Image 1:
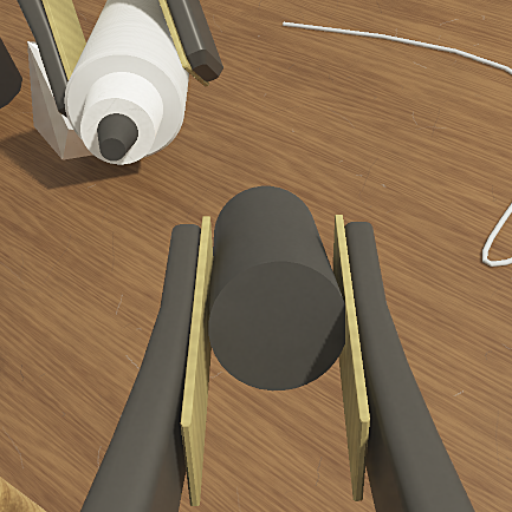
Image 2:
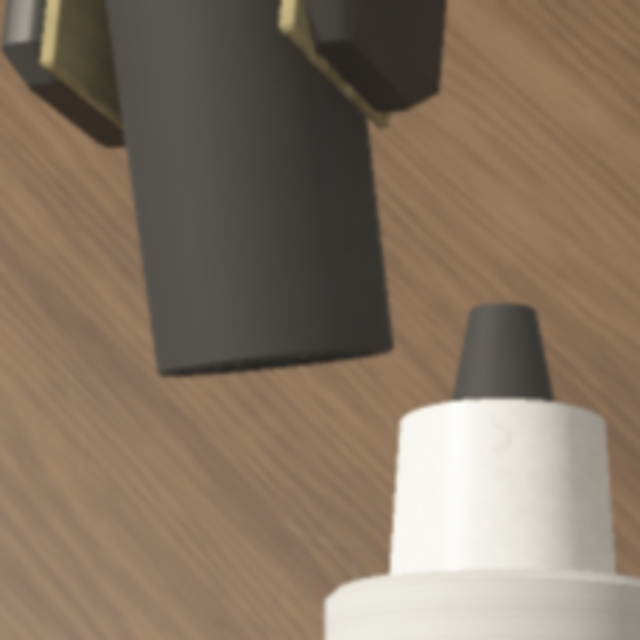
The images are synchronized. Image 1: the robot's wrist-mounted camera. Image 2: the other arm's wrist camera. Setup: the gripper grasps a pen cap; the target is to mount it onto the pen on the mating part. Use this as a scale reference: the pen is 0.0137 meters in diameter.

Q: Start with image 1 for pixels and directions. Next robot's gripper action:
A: Tilt the pen cap's back end 15° further from the camera, pivoting on its leading end. Move the pen cap 26 mm to the left and 12 mm nearer to the camera. Then slide it straight on.
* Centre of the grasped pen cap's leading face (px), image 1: (265, 234)
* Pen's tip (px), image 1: (112, 149)
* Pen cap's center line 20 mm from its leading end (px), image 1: (271, 275)
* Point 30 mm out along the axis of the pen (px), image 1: (83, 250)
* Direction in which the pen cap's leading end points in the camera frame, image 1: [-0.10, -0.26, 0.96]
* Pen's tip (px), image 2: (503, 312)
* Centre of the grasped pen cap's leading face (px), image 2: (277, 364)
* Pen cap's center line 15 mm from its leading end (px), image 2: (250, 153)
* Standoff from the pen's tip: 3 mm
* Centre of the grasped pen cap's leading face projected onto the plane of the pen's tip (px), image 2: (276, 407)
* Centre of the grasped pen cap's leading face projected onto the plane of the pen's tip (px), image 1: (264, 225)
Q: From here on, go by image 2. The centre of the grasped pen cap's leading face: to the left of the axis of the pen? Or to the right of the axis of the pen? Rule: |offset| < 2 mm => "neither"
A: Left
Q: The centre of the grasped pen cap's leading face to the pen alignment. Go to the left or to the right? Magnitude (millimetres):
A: 15 mm right
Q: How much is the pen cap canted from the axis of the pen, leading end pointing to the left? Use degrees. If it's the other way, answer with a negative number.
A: -7
